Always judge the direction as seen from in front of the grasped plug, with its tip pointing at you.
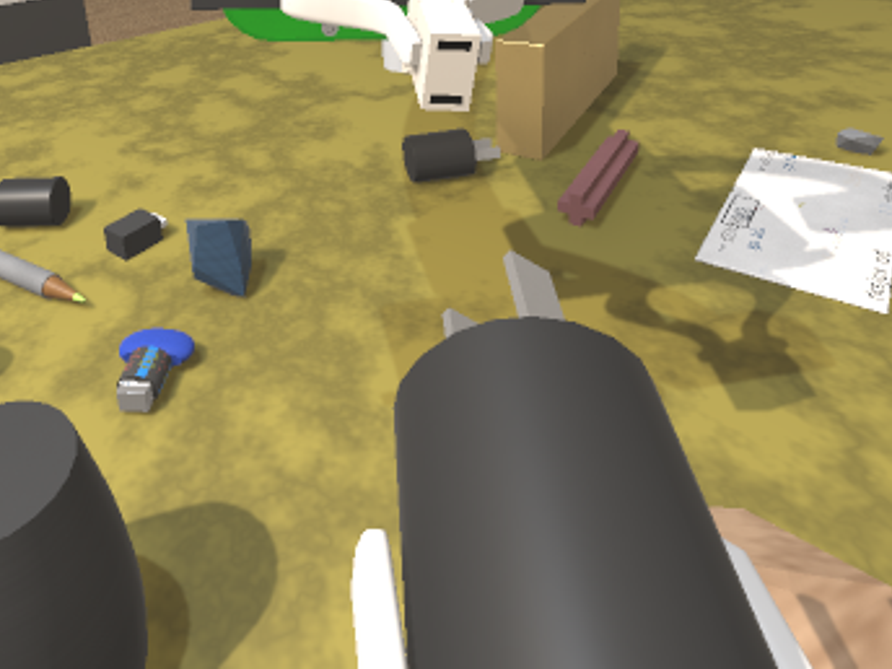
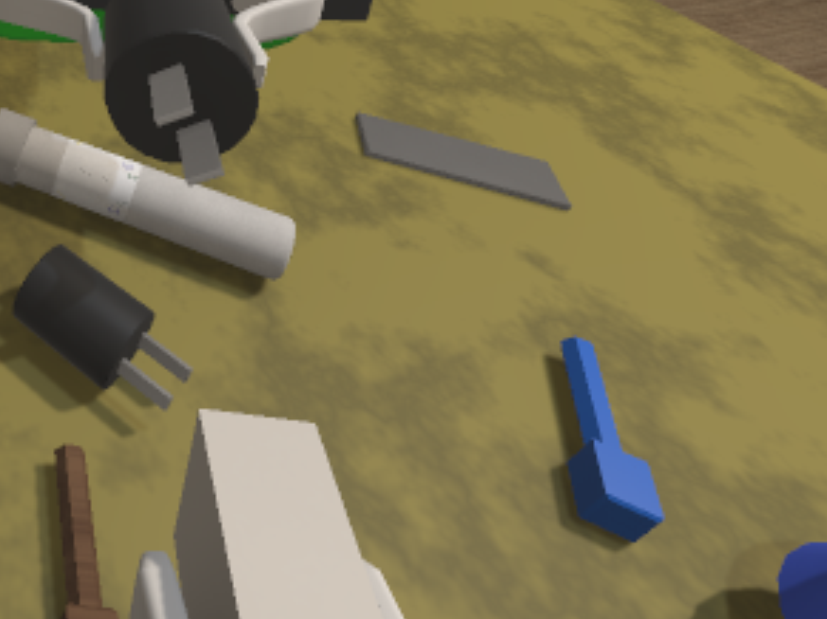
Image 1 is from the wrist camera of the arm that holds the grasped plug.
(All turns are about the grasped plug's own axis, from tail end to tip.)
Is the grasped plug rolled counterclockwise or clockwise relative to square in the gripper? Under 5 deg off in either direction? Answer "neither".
Counterclockwise
